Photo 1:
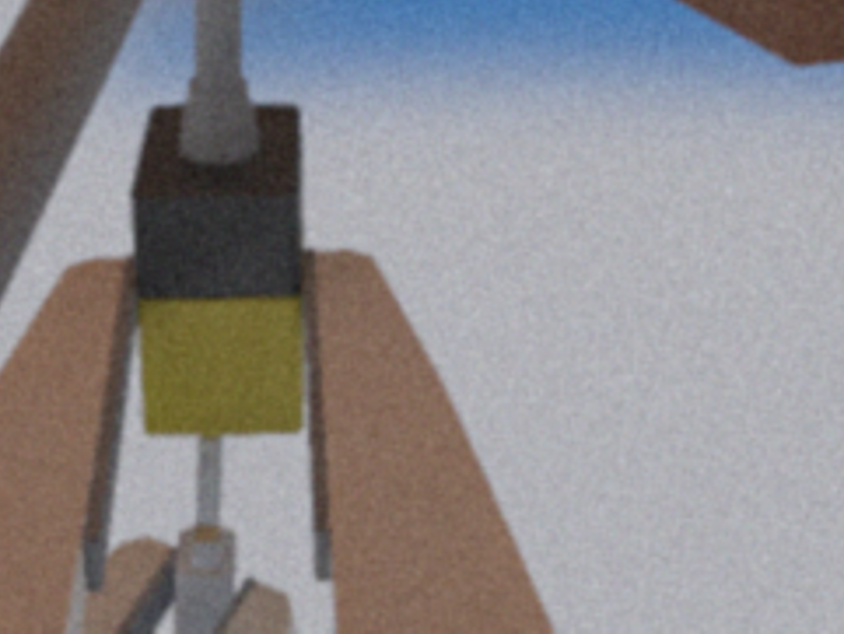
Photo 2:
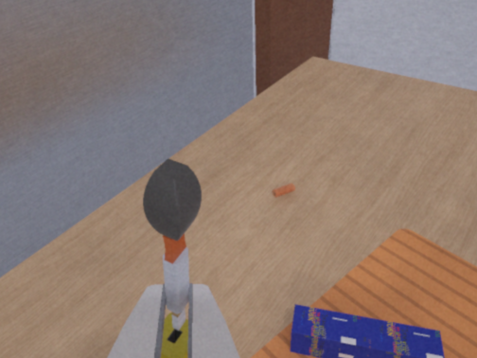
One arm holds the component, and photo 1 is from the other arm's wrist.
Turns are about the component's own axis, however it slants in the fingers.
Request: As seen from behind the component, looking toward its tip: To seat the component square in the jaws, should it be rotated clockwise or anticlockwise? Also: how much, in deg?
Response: anticlockwise, 31°
